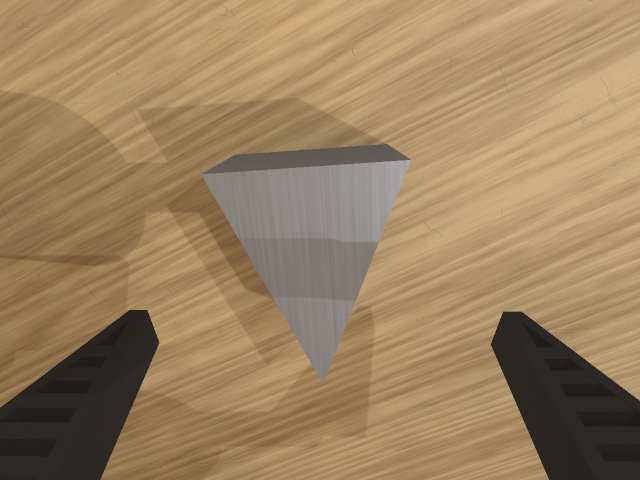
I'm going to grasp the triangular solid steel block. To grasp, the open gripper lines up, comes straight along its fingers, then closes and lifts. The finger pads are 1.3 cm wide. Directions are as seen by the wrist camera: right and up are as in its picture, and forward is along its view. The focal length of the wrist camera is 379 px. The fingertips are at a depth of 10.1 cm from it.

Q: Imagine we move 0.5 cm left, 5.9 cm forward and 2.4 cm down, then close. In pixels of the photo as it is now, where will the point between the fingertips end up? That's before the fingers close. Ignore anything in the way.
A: [311, 351]

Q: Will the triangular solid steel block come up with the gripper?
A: No.
